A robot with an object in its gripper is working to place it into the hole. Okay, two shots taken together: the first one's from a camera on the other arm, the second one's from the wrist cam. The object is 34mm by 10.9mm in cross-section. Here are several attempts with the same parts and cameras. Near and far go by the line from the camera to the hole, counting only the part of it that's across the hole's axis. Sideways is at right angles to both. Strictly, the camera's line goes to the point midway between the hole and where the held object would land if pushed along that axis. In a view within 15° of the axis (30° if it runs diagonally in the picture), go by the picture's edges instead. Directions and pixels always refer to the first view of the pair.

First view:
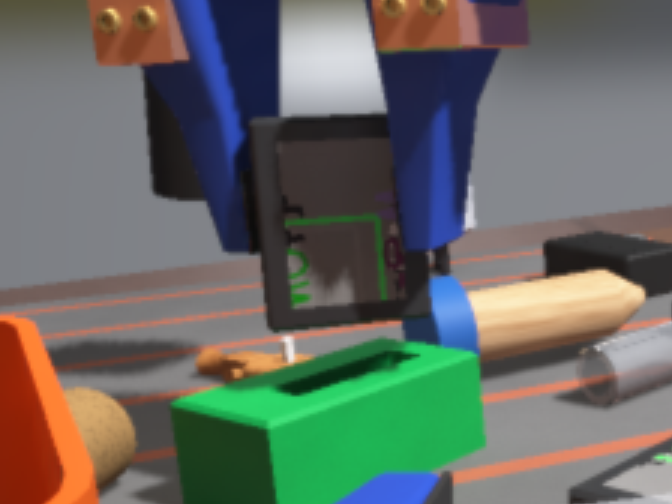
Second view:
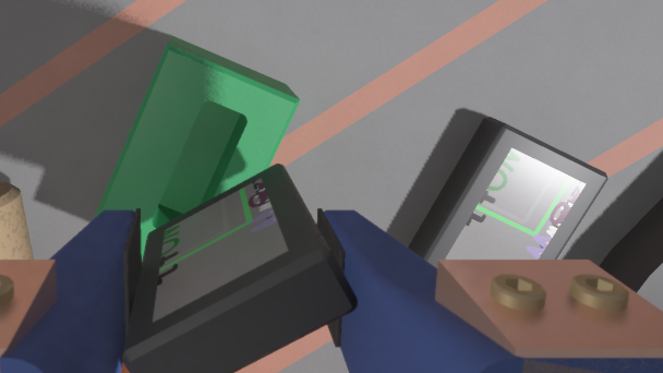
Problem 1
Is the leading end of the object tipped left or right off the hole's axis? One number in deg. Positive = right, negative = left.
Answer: -1.4
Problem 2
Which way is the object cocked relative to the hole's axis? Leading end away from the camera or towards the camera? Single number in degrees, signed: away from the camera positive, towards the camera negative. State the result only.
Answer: -0.9

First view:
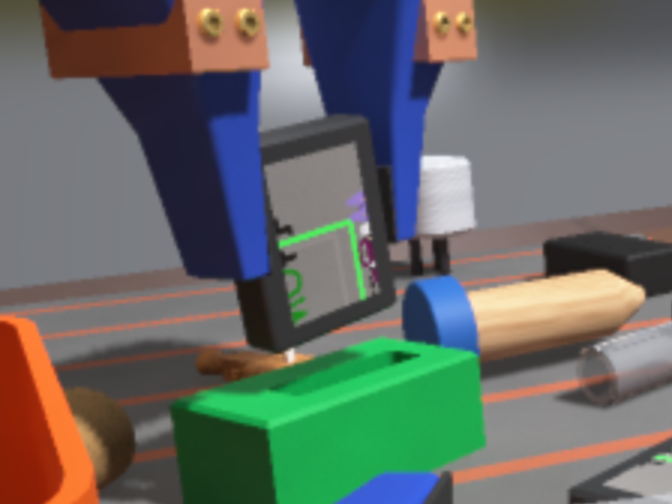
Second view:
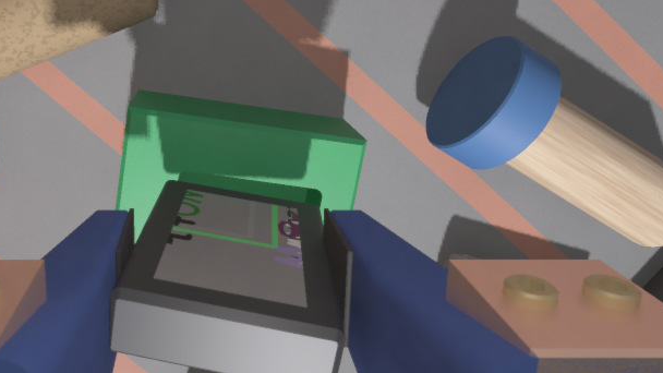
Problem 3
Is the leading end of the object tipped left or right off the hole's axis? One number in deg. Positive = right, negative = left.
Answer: 3.3
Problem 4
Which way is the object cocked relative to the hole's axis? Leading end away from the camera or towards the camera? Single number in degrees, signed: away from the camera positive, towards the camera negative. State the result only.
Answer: 6.4

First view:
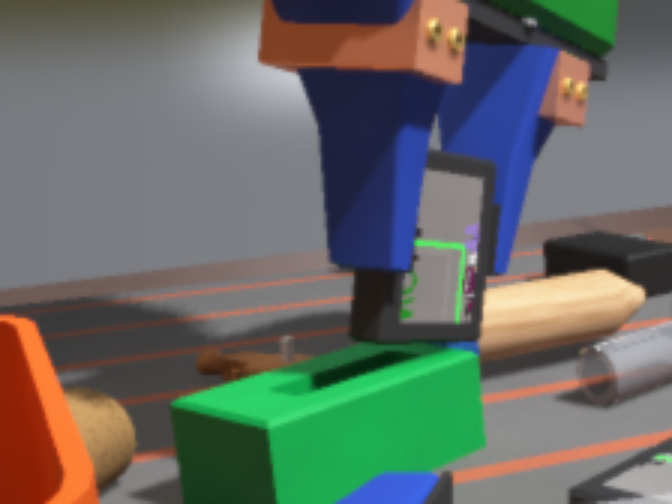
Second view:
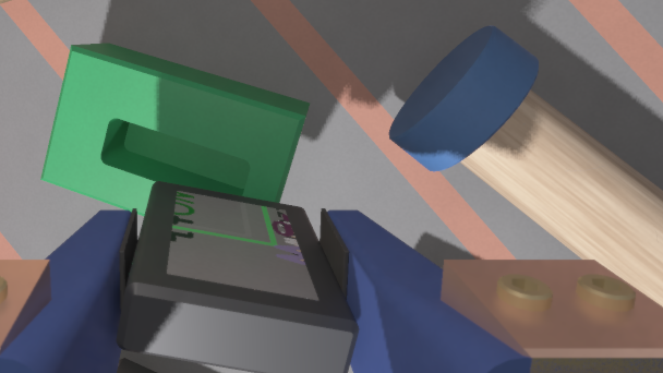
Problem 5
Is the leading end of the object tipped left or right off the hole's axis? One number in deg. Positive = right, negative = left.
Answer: -11.0
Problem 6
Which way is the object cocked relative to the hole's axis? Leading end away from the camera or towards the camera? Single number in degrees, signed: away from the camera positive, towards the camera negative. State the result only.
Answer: -8.1

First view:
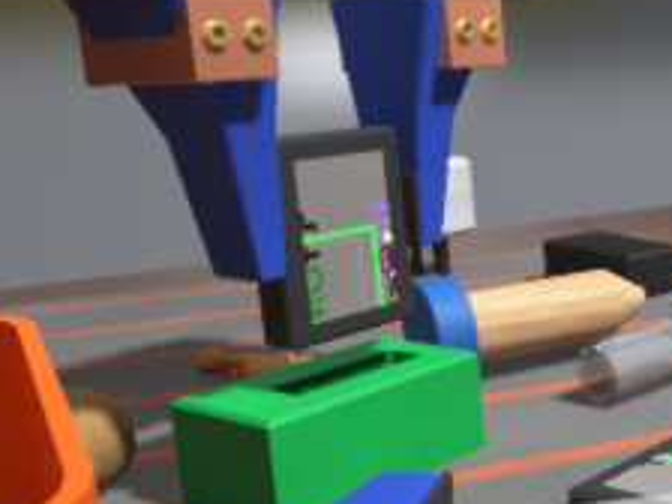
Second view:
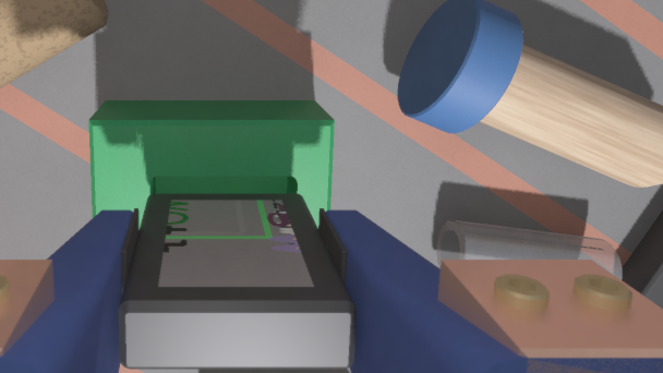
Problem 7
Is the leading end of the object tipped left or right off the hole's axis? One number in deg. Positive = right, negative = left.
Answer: 0.0
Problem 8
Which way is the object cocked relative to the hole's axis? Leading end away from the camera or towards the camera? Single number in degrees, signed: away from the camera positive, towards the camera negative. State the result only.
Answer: 0.0

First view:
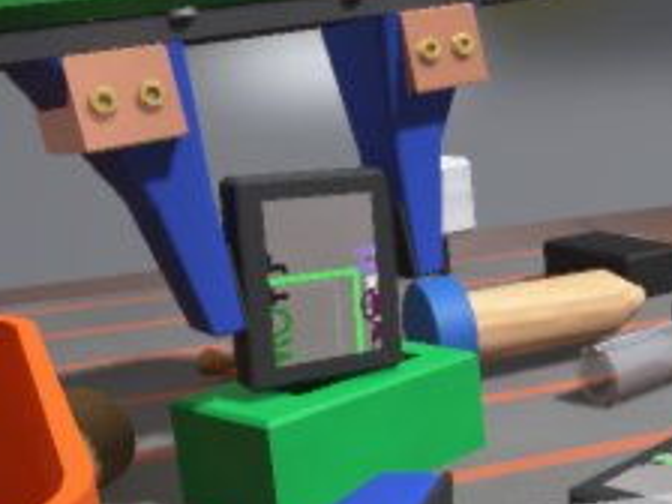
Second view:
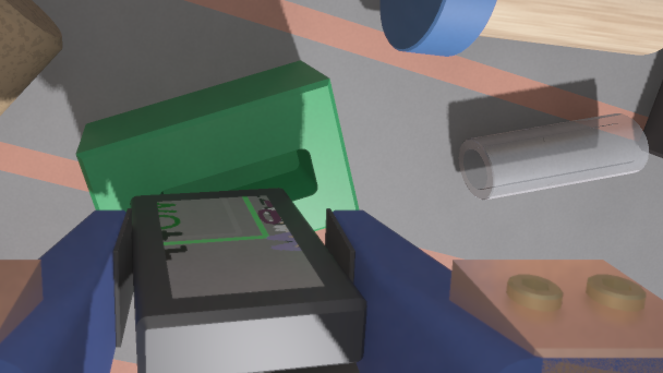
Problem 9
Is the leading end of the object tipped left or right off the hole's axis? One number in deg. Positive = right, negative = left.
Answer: -1.9
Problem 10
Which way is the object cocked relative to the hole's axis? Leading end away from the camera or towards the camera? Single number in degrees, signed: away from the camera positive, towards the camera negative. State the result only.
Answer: -1.3
